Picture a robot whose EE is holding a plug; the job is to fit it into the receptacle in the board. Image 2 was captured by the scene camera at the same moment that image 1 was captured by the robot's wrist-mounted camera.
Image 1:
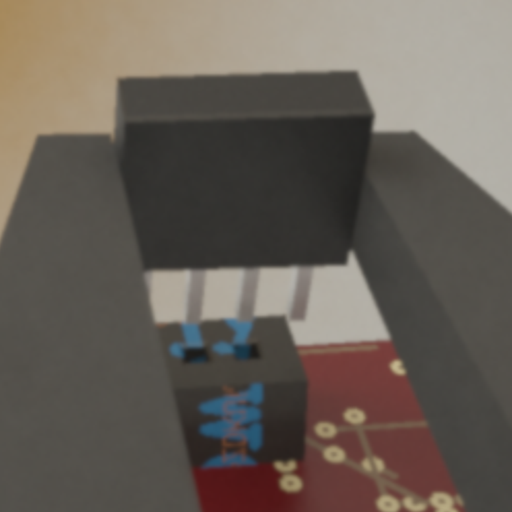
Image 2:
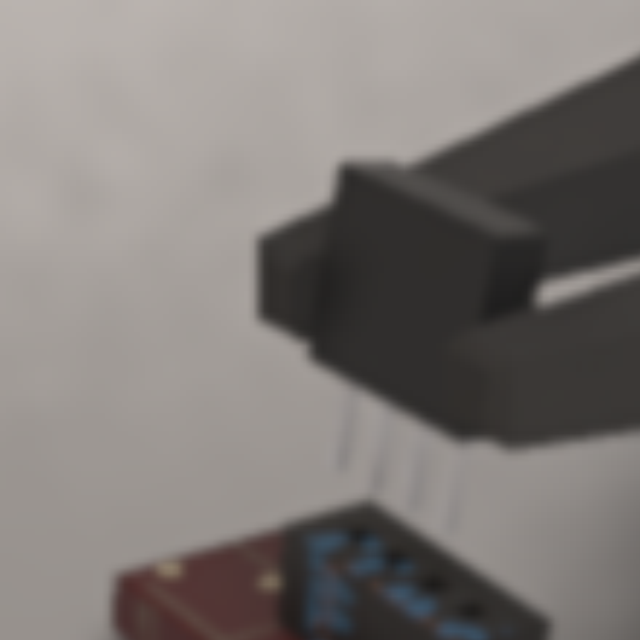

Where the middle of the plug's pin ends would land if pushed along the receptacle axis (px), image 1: (217, 354)

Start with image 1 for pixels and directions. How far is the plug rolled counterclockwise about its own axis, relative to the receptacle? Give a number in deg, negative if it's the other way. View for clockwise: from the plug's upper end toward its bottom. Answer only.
0
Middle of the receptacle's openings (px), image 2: (414, 569)
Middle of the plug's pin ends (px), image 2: (389, 499)

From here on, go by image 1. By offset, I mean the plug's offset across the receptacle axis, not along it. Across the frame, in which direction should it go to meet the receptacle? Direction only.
left

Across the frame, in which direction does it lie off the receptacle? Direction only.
right
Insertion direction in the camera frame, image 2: [-0.02, 0.92, 0.39]
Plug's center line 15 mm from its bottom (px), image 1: (230, 204)
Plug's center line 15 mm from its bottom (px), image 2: (416, 339)
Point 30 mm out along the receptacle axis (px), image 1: (167, 94)
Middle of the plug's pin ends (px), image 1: (217, 317)

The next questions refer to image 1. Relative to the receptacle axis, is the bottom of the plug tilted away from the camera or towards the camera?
Away
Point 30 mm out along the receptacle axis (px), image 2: (441, 255)
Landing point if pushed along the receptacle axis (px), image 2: (385, 546)
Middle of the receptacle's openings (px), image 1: (170, 354)

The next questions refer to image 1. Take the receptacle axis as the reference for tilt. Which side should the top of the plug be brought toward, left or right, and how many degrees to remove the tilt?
Left, 4°

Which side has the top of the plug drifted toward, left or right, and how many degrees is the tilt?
Right, 4°
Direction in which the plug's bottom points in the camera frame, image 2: [-0.12, 0.95, 0.28]
